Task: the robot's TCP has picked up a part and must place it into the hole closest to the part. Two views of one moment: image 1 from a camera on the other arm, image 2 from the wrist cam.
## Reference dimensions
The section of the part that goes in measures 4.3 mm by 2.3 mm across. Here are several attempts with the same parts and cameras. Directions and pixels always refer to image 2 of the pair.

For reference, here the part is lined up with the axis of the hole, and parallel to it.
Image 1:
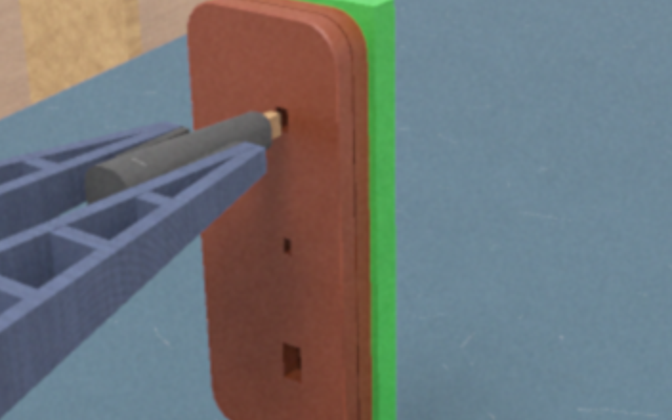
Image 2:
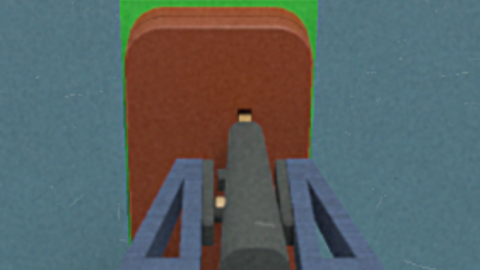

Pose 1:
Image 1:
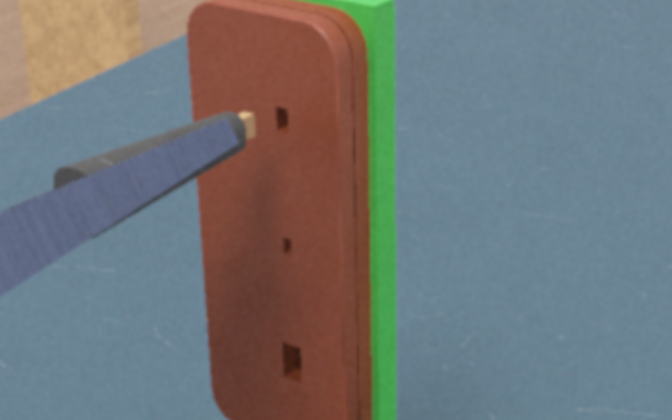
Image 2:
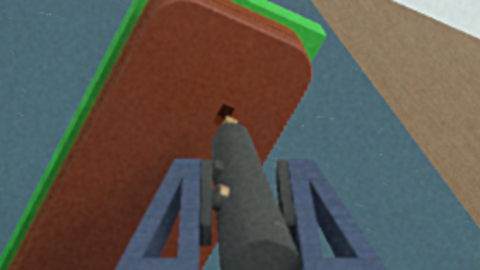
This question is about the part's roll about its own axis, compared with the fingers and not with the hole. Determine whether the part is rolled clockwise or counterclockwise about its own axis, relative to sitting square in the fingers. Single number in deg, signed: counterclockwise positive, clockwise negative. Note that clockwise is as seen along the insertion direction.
-26.9
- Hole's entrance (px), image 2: (223, 115)
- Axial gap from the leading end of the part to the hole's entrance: 8 mm

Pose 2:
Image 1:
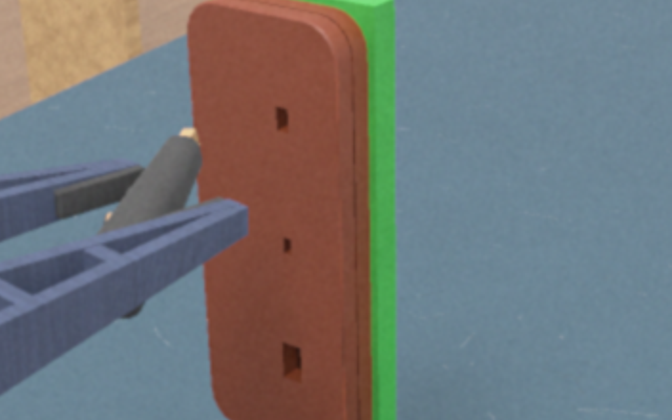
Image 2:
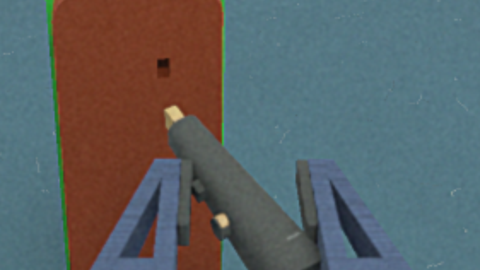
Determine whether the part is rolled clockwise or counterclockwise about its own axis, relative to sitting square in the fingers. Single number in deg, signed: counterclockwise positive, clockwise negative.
-0.9
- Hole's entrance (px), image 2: (163, 68)
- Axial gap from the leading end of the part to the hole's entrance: 24 mm

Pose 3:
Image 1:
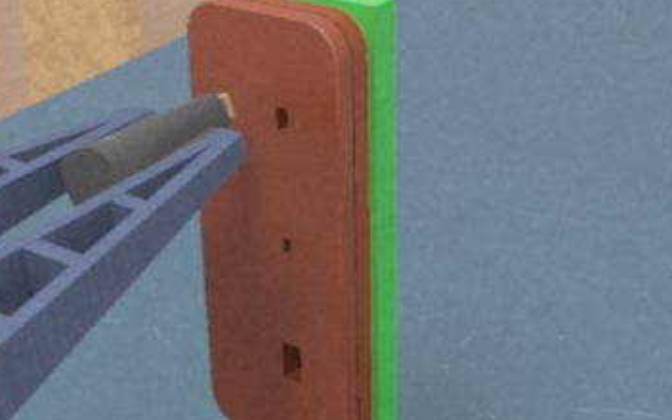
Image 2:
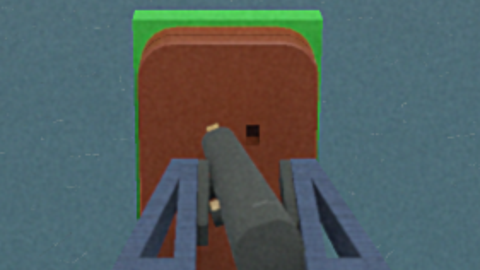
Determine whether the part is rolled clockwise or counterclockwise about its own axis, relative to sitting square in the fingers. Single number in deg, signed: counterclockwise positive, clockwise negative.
17.2
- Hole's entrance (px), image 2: (252, 135)
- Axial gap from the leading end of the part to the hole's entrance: 7 mm

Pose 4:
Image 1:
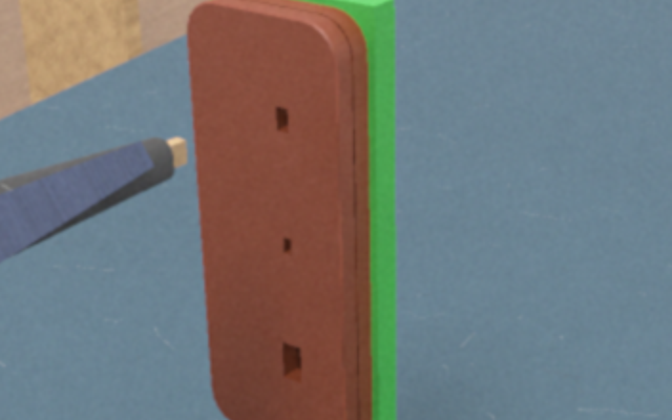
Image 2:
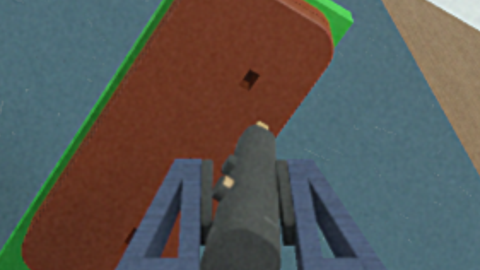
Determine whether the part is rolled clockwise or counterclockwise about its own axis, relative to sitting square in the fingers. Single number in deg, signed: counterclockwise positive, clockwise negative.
-32.0
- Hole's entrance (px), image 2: (249, 80)
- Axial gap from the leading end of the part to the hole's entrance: 28 mm
